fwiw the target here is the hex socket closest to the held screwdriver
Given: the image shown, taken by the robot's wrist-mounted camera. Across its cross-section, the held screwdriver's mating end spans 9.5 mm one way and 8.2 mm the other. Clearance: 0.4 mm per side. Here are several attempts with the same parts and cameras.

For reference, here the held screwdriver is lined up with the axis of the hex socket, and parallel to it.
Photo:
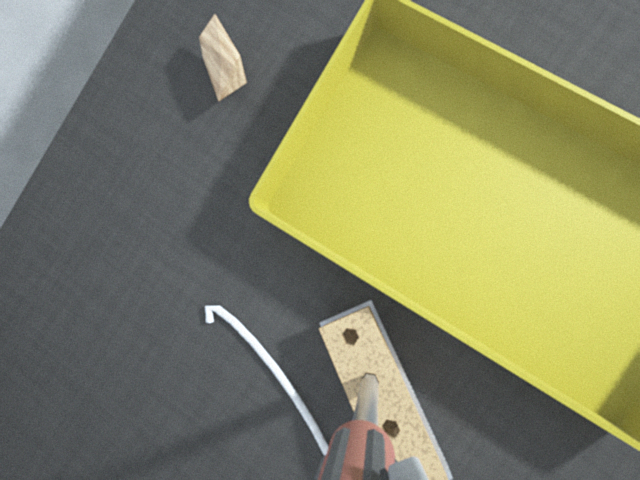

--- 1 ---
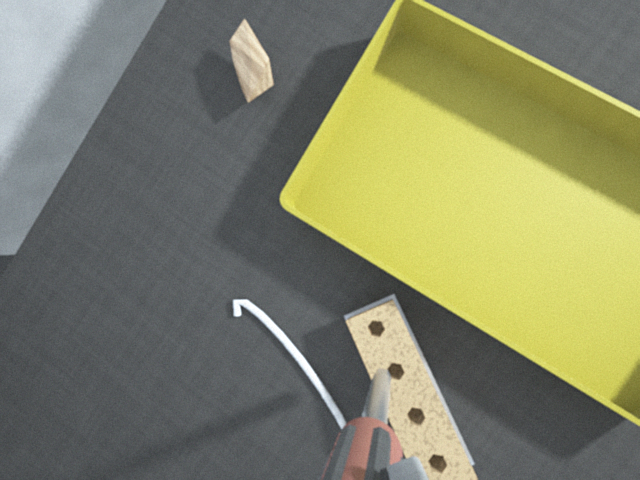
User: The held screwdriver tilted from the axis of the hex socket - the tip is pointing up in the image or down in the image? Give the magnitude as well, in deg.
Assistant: 2° up

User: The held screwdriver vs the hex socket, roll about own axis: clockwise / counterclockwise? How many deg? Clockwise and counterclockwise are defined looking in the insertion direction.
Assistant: 0°
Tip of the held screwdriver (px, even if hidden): [382, 376]
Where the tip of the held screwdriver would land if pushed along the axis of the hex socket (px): [382, 371]

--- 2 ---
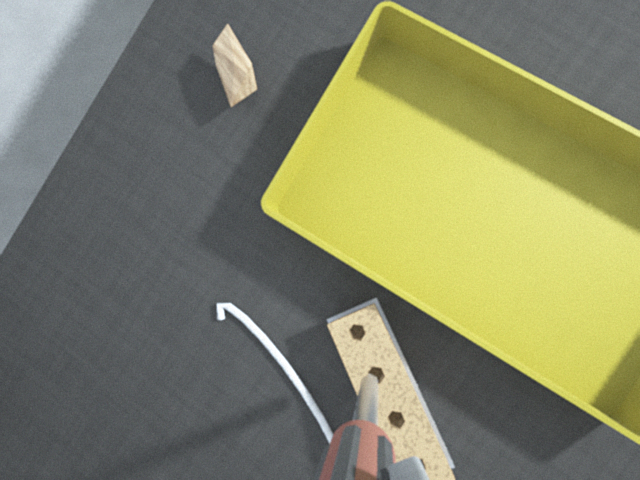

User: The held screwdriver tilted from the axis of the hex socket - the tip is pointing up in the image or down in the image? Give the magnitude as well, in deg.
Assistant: 0°

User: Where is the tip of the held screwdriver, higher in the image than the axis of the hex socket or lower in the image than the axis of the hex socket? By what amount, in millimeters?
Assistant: 1.2 mm lower

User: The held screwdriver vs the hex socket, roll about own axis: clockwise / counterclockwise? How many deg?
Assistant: 18° clockwise
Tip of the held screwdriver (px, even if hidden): [369, 382]
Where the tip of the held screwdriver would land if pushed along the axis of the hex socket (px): [370, 377]

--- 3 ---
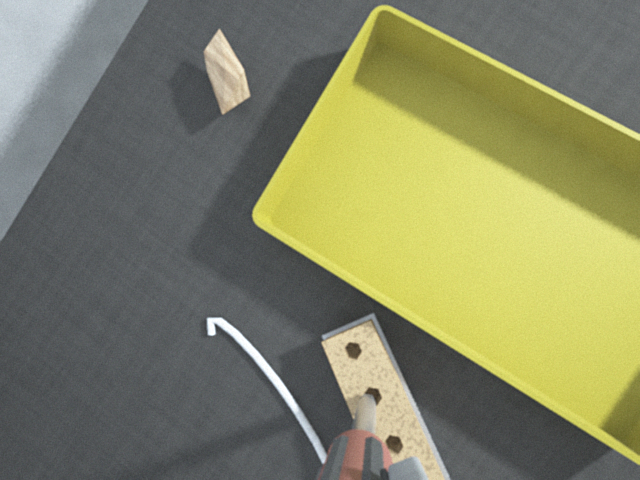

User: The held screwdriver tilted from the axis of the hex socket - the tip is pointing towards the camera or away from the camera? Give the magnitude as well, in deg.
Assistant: 4° away

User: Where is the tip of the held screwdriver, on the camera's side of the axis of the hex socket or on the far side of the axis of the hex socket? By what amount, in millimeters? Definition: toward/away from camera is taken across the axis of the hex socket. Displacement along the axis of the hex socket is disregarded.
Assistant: 3.1 mm to the far side

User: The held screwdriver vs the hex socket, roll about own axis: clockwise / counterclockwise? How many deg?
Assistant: 0°
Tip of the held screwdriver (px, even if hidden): [367, 402]
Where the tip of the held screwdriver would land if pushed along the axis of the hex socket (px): [367, 401]

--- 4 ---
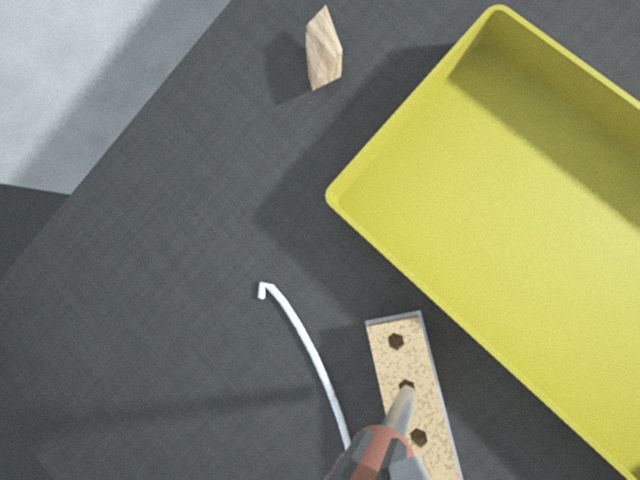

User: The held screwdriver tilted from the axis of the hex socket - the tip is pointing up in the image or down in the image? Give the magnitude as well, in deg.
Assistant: 2° down

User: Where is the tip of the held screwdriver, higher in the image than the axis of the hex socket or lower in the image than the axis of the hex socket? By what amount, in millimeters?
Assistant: 0.1 mm higher

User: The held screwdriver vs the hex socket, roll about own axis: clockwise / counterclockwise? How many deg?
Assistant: 1° counterclockwise
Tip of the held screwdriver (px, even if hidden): [407, 394]
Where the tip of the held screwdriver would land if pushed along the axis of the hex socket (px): [407, 388]

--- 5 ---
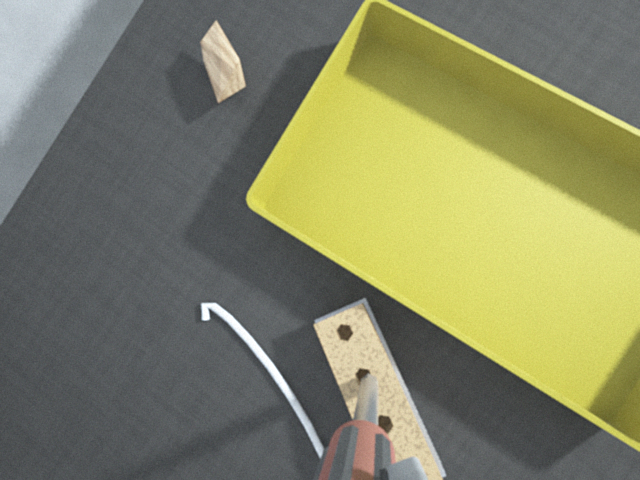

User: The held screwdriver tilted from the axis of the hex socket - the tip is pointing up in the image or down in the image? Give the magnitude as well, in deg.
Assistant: 2° up

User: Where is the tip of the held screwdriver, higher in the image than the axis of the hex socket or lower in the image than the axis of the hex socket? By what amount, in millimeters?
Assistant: 2.1 mm lower

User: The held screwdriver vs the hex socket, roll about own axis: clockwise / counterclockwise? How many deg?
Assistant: 14° clockwise
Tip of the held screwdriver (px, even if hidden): [369, 382]
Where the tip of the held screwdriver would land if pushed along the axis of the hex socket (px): [369, 381]
